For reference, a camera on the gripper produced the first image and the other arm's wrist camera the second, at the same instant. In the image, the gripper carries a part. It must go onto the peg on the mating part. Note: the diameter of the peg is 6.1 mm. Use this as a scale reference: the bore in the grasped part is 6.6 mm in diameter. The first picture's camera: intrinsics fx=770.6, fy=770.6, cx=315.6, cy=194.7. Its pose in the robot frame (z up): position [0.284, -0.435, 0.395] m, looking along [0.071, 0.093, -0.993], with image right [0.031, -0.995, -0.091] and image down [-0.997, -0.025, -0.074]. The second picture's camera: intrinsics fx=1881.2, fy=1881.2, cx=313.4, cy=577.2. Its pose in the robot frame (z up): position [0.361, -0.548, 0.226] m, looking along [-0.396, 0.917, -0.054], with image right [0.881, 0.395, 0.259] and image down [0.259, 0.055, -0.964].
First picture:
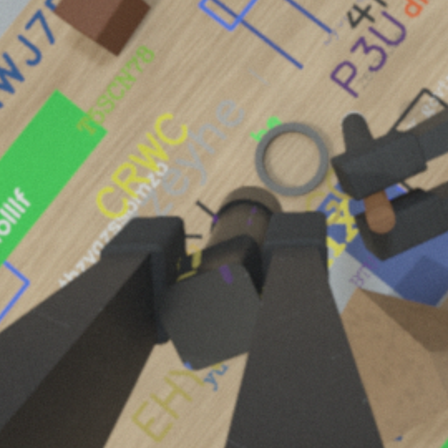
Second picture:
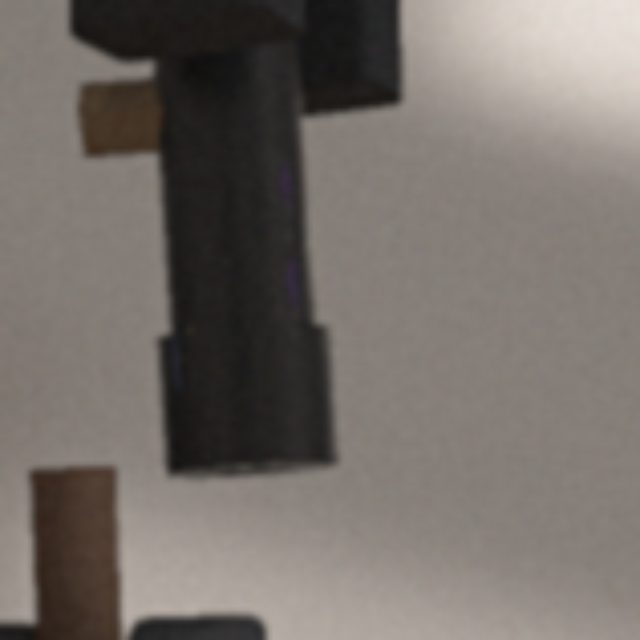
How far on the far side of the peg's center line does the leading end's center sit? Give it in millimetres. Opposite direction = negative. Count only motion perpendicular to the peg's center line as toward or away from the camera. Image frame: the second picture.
26

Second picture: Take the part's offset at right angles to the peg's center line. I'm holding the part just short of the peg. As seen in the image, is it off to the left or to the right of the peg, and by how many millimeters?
To the right, 14 mm

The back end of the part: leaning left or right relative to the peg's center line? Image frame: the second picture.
Left

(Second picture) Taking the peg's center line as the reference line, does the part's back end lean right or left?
Left

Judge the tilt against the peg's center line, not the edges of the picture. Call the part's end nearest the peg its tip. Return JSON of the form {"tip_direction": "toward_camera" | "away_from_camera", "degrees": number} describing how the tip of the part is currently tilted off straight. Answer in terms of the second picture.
{"tip_direction": "toward_camera", "degrees": 2}

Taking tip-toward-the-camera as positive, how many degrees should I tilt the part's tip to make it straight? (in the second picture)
-2 degrees
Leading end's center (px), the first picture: (251,217)
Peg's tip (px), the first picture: (381,219)
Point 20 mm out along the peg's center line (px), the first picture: (388,244)
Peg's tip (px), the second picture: (72,468)
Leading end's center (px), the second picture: (252,471)
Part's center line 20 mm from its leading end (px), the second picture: (236,236)
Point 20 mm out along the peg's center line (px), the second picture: (61,184)
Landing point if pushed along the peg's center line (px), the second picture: (253,476)
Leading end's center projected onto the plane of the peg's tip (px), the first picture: (251,216)

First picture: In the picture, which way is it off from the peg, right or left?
left

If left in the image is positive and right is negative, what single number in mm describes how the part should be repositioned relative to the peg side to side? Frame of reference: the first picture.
-29 mm
